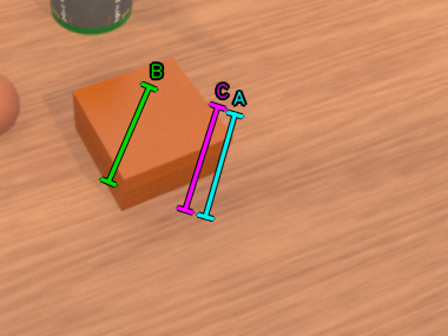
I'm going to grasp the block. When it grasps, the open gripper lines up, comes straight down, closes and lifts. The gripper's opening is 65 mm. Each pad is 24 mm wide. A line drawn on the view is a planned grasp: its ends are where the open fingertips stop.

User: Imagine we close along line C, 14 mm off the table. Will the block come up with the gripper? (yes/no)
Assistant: no
